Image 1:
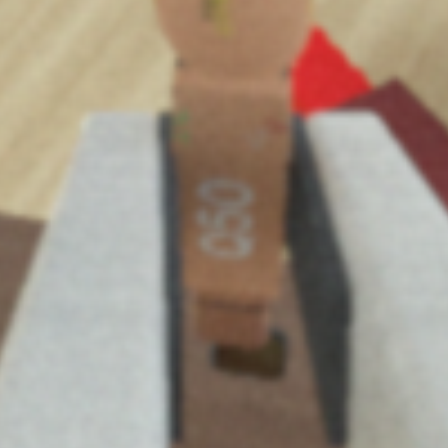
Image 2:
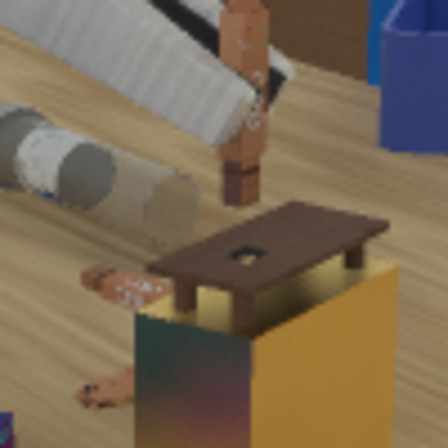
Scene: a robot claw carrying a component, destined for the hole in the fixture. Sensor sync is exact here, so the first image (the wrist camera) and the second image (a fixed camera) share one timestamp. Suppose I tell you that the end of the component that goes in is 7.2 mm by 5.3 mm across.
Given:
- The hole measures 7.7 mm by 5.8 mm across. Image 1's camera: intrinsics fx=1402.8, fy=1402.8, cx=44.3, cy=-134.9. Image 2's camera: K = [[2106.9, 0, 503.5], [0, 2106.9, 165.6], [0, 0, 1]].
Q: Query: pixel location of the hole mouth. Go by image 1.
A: (249, 349)
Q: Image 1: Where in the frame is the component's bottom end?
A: (231, 322)
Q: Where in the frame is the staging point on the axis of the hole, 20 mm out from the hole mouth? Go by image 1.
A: (256, 241)
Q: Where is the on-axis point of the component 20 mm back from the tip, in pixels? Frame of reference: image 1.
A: (231, 205)
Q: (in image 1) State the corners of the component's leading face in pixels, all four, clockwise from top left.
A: (198, 294), (269, 303), (264, 350), (192, 340)
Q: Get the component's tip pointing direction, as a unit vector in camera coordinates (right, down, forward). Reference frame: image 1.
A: [0.08, 0.75, 0.66]
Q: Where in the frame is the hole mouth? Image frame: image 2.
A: (246, 254)
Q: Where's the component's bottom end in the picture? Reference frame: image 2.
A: (240, 203)
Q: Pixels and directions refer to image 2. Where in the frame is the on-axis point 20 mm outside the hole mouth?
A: (248, 158)
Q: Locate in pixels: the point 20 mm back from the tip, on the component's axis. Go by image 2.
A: (242, 106)
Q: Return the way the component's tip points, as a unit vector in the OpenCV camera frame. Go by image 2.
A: [-0.05, 0.97, 0.25]
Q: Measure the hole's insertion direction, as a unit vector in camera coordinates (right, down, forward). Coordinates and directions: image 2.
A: [-0.05, 0.96, 0.28]
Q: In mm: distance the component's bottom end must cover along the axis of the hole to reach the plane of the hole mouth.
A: 10 mm
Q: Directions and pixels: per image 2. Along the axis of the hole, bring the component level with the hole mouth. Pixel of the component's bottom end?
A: (239, 248)
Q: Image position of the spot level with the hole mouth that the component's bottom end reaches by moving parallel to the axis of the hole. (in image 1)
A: (228, 372)
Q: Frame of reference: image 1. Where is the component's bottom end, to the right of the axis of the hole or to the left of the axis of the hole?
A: Left
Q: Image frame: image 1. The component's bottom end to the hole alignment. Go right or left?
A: Right
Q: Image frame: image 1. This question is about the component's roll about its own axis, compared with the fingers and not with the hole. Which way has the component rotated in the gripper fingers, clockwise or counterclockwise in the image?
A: Clockwise
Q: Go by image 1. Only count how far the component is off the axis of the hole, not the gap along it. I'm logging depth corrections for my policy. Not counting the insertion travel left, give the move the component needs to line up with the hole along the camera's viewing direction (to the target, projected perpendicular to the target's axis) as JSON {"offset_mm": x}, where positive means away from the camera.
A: {"offset_mm": 3}
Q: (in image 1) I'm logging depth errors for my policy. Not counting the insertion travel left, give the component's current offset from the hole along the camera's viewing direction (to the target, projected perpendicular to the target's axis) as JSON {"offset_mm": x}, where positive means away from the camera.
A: {"offset_mm": -3}
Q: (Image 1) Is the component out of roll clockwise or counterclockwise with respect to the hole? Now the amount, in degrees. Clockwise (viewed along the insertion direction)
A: 2° counterclockwise
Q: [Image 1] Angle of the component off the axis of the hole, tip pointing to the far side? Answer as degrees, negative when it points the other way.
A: 0
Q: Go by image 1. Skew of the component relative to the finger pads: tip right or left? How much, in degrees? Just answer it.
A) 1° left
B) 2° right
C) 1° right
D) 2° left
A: B
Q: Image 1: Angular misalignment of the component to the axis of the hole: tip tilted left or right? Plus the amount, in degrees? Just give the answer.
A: 1° right
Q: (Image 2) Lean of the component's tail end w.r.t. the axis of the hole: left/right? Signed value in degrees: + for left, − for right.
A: 0
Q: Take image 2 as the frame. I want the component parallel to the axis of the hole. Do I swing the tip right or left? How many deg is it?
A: 0°
